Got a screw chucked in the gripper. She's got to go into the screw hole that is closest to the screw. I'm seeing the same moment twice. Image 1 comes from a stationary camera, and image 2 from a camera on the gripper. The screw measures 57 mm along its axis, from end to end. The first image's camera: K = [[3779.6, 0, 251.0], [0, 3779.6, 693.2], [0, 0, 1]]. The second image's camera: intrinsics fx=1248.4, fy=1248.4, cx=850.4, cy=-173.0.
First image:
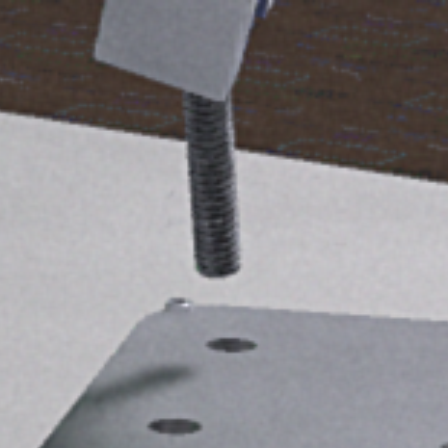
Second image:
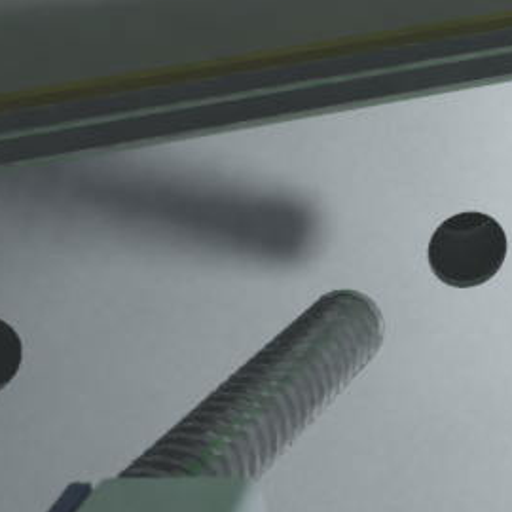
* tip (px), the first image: (218, 266)
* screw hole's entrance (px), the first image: (231, 345)
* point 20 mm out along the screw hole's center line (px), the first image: (234, 230)
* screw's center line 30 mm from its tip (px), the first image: (208, 113)
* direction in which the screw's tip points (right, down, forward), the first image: [0.05, 0.75, 0.66]
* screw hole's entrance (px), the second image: (467, 249)
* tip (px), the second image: (347, 326)
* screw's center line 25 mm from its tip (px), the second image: (207, 462)
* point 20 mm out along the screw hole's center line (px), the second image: (472, 313)
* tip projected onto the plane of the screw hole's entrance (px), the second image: (357, 270)
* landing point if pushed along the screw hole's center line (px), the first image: (216, 363)
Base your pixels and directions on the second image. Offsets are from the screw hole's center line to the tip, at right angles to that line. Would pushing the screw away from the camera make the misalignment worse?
Yes
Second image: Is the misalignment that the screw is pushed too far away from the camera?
Yes
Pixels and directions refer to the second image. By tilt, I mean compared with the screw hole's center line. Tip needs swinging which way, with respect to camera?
Away from the camera.
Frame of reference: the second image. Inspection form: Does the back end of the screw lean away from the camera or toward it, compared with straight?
The back end leans 3° away from the camera.
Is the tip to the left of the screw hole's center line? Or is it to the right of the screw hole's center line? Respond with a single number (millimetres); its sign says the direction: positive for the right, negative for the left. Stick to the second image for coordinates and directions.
-11.7
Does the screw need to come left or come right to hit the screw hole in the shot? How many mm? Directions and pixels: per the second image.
Right, 11.7 mm
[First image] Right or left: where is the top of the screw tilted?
left
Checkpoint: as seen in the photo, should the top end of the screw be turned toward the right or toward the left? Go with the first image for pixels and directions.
right
